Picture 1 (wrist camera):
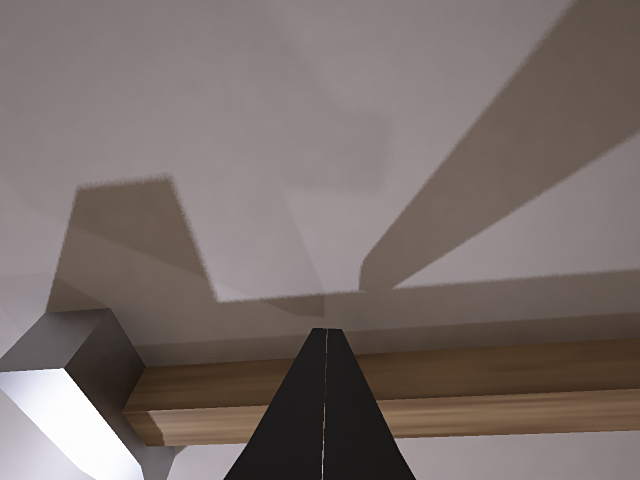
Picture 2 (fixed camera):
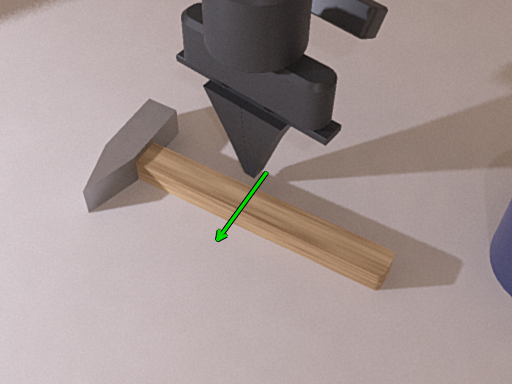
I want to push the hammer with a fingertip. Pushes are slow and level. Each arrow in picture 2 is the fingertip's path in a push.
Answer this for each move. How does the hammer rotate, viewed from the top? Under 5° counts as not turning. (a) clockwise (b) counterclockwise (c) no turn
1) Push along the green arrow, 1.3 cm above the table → a
